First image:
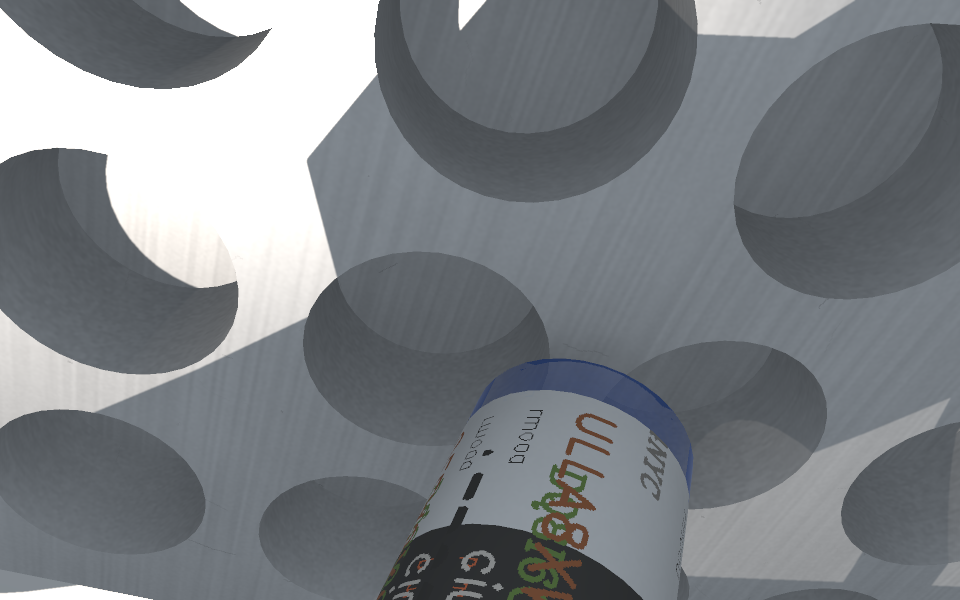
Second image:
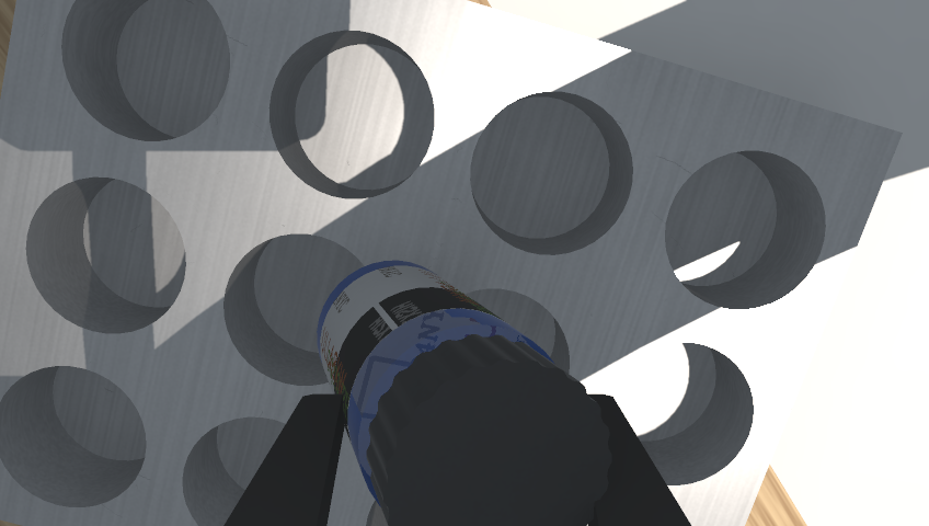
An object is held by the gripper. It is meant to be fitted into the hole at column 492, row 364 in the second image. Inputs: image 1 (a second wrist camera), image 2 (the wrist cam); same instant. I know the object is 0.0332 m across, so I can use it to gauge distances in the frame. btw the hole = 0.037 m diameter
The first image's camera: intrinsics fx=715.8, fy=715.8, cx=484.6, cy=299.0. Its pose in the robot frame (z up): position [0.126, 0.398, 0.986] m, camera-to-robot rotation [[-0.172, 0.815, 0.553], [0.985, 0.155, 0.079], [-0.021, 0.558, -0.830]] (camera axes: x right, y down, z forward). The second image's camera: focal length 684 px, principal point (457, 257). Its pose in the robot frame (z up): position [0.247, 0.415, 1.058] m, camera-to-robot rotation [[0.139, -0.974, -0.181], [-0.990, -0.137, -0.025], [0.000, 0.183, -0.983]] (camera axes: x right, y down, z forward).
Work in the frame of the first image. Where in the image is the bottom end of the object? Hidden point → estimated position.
(581, 438)

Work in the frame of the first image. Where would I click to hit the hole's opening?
(426, 358)

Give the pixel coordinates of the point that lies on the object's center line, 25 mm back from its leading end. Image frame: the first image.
(538, 576)

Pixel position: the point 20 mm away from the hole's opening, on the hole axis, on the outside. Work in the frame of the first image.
(412, 456)

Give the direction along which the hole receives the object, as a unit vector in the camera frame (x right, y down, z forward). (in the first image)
[0.02, -0.56, 0.83]

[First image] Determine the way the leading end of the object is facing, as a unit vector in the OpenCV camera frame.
[0.32, -0.53, 0.78]

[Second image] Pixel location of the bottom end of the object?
(389, 330)

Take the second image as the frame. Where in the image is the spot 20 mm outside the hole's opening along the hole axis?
(497, 396)

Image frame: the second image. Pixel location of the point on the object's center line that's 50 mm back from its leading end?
(453, 412)

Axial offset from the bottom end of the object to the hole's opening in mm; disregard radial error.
5.5 mm

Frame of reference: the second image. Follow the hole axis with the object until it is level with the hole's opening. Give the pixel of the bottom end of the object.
(391, 323)

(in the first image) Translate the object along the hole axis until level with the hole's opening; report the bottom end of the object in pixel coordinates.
(578, 413)

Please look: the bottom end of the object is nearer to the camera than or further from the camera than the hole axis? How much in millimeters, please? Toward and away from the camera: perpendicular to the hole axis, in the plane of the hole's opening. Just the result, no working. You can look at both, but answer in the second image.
Nearer, 8.2 mm

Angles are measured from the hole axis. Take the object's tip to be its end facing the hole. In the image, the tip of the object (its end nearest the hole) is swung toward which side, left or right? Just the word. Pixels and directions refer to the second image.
left

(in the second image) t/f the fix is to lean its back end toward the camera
false

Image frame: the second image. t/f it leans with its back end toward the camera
true
